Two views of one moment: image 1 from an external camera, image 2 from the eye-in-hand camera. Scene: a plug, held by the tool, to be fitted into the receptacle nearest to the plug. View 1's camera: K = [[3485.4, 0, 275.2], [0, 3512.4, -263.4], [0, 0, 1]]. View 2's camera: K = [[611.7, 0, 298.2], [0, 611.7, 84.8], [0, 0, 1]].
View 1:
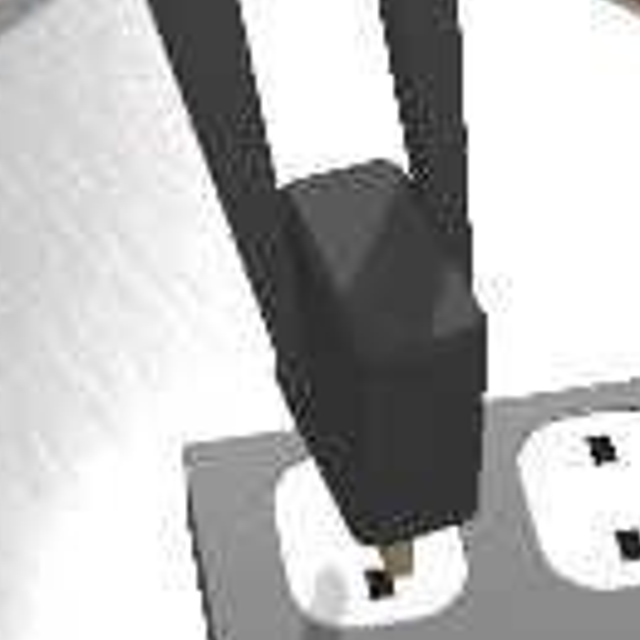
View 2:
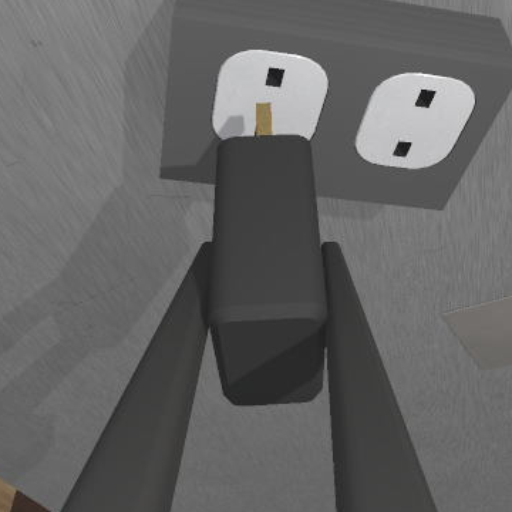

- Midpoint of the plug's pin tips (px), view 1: (371, 517)
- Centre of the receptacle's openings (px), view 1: (368, 533)
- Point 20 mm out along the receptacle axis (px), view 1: (366, 457)
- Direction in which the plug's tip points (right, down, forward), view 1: [-0.01, 0.79, 0.61]
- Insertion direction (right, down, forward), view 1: [0.04, 0.79, 0.61]
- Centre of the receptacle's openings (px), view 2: (268, 105)
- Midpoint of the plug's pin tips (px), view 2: (265, 137)
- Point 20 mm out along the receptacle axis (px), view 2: (267, 156)
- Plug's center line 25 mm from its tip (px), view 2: (267, 208)
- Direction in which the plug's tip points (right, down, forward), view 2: [-0.06, -0.67, 0.74]
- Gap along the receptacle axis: 9 mm
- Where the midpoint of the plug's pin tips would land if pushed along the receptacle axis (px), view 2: (266, 115)
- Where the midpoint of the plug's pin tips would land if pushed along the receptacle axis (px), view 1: (372, 552)

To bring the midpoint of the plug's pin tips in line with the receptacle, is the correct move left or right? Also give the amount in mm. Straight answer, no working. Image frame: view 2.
1 mm right

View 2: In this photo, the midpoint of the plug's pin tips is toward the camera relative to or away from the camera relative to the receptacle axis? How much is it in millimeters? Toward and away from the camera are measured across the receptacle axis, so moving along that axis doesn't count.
4 mm away

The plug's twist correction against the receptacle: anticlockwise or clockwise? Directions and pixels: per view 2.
The twist correction is clockwise.

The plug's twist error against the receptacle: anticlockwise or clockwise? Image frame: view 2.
The twist error is anticlockwise.

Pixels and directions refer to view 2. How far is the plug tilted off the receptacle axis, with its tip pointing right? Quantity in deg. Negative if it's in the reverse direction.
-2

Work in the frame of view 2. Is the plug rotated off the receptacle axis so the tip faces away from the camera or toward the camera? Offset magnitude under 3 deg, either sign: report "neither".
neither

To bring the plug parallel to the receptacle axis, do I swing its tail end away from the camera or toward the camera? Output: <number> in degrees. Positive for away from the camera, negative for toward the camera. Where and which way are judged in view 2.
-1
